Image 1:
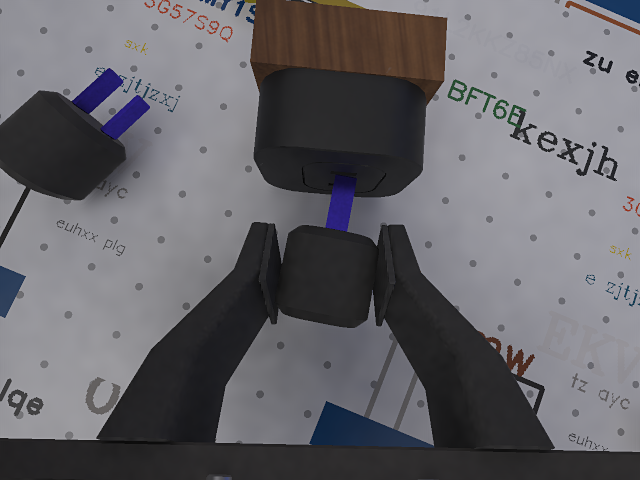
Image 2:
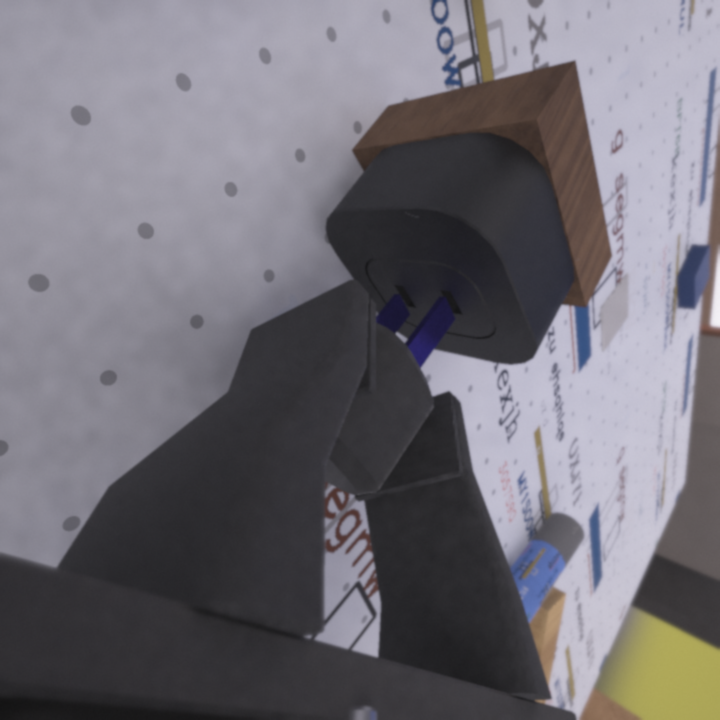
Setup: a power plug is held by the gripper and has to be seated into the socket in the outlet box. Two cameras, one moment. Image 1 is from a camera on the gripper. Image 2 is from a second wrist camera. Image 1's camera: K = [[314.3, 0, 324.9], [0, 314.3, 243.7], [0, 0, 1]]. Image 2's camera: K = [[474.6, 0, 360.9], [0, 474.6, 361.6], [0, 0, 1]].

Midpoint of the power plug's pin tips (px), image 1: (345, 182)
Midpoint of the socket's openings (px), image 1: (341, 179)
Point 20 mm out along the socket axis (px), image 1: (336, 244)
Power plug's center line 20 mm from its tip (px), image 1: (333, 245)
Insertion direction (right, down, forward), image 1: [0.08, -0.99, 0.08]
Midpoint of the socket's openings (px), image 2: (427, 299)
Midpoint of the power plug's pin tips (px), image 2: (424, 304)
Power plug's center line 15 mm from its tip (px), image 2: (388, 353)
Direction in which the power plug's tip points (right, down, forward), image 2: [0.56, -0.72, 0.40]
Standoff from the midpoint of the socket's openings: 0.0006 m
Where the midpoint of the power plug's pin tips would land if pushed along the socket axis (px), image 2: (426, 302)
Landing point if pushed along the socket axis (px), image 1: (345, 180)
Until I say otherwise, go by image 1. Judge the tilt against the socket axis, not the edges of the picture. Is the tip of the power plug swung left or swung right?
It's swung right.
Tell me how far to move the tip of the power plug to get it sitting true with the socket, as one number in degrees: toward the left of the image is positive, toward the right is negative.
6°
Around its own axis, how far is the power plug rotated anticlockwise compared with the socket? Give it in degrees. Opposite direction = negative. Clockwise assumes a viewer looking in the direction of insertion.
3
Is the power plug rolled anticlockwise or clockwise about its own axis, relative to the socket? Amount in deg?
Anticlockwise, 3 degrees
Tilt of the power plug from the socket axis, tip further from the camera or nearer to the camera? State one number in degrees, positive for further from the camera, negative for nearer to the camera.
2
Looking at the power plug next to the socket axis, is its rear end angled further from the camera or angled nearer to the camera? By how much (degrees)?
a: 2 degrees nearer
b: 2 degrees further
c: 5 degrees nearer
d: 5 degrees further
a
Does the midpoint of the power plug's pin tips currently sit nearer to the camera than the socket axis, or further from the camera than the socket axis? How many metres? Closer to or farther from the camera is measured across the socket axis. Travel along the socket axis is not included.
Further, 0.0010 m
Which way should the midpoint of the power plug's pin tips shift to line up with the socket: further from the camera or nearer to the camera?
Nearer
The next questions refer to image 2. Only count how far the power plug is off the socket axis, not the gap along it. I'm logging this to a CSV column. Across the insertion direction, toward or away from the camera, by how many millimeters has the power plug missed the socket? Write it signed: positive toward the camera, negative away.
-1.5
